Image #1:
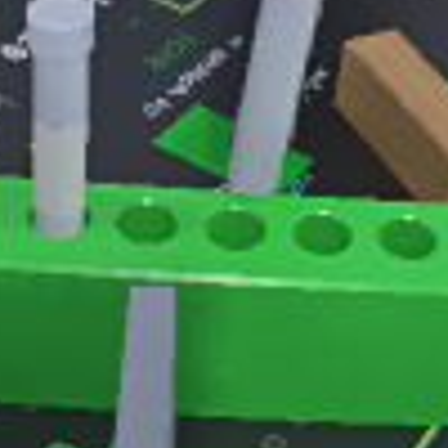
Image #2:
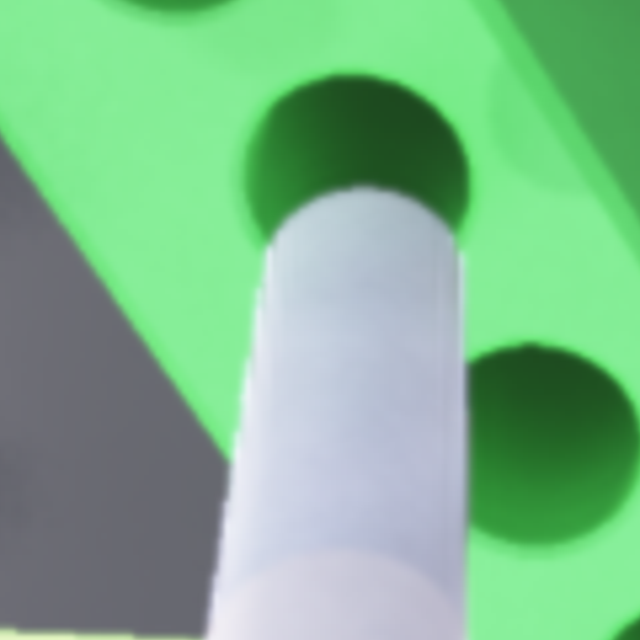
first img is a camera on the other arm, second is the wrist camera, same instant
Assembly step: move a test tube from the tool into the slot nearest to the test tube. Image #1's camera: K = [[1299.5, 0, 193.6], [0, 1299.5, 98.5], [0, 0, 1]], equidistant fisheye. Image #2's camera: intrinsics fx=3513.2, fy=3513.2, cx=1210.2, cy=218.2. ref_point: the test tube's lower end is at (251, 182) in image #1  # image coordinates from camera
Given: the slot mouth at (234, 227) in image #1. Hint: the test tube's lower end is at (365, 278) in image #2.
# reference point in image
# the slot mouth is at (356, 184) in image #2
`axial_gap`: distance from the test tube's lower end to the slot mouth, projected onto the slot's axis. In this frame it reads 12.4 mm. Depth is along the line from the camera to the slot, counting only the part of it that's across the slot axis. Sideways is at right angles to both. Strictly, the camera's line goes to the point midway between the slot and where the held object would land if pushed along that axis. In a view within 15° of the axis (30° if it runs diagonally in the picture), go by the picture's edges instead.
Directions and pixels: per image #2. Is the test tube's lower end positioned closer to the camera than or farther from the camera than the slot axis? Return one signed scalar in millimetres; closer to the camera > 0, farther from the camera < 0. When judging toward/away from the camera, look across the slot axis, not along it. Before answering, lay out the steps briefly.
Image #2: tip at (365, 278), slot at (356, 184)
Image #1: tip at (251, 182), slot at (234, 227)
Let g be the gap along the axis, d the offset away from image #2's camera, and s the offset to the right in image #2
s ≈ 2.8 mm
In image #2 it looks 4.4 mm out along the axis: 0.34 g + 0.94 d - 0.02 s = 4.4
In image #1 it looks 10.0 mm out along the axis: 0.73 g - 0.54 d + 0.43 s = 10.0
Solving: g = 12.3 mm, d = 0.3 mm
=> -0.3

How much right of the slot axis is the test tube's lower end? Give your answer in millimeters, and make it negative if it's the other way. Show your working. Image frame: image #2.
Tip at (365, 278), slot at (356, 184)
Gap along the axis ≈ 12.4 mm
Pushed straight in, it lands at (397, 208)
Its miss has a component of 48.3 px right
Scale that way ≈ 17.53 px/mm
Offset = 48.3 / 17.53 = 2.8 mm
=> +2.8

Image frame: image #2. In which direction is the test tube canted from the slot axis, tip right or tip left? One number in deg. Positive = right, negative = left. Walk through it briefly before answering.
Tip at (365, 278)
30 mm back along its center line: (350, 497)
If it were straight, that would be at (268, 487)
The difference has a component of 78.0 px right
At about 21.64 px/mm, that's 78.0 / 21.64 = 3.6 mm
Its back end leans asin(3.6 / 30) = 7° that way, so its tip points left
=> -7

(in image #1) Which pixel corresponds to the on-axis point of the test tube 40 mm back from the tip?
(286, 19)

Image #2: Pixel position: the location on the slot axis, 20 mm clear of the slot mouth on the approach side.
(297, 298)

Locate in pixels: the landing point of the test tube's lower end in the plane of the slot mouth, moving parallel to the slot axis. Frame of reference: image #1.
(246, 224)

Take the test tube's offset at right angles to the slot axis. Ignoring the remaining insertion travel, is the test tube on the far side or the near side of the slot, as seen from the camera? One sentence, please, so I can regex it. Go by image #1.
It is on the far side.

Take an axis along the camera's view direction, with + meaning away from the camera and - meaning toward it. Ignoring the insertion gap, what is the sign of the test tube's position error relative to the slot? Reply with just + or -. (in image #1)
+
